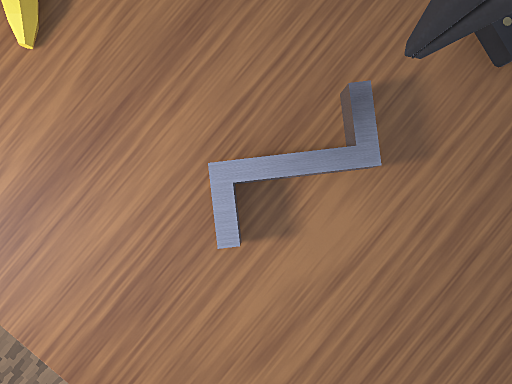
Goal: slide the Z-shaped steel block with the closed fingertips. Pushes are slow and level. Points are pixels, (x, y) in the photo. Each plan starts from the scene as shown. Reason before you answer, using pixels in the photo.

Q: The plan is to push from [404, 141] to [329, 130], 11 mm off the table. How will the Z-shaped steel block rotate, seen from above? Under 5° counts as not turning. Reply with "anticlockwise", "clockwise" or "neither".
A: Center of mass: [292, 165]
Looking along the push, its line passes 34 mm right of the center of mass.
Pushing on the right turns it counterclockwise.
Answer: anticlockwise

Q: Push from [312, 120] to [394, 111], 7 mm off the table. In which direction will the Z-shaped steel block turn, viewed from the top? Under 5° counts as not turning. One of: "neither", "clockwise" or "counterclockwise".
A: Center of mass: [292, 165]
Looking along the push, its line passes 36 mm left of the center of mass.
Pushing on the left turns it clockwise.
Answer: clockwise

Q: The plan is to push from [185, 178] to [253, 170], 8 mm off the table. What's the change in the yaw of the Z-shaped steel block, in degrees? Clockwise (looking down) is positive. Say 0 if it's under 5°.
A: Center of mass: [292, 165]
The line of the push goes through the center of mass.
That leaves almost no lever to turn it.
Answer: 0

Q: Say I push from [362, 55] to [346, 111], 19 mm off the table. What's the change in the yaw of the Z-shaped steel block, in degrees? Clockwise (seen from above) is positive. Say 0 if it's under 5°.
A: Center of mass: [292, 165]
Looking along the push, its line passes 30 mm left of the center of mass.
Pushing on the left turns it clockwise.
Answer: 11

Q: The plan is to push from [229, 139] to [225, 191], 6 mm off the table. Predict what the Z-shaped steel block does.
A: Center of mass: [292, 165]
Looking along the push, its line passes 54 mm right of the center of mass.
Pushing on the right turns it counterclockwise.
Answer: It slides, and turns counterclockwise by about 20° (seen from above).
